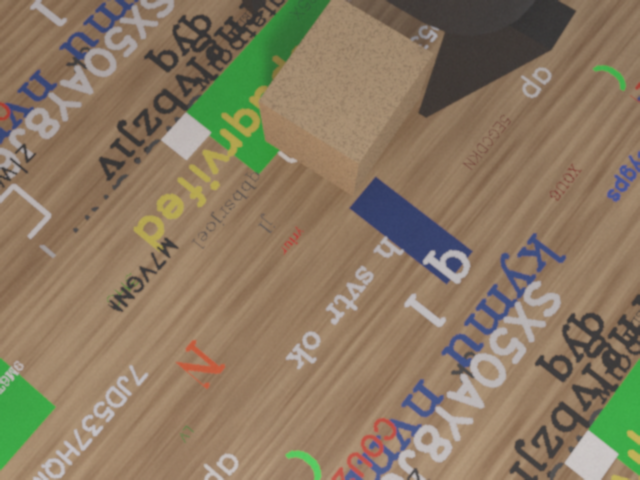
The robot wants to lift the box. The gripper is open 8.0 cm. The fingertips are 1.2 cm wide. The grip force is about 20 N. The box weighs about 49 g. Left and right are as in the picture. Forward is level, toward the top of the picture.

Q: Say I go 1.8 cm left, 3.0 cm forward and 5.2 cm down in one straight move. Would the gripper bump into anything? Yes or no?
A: Yes
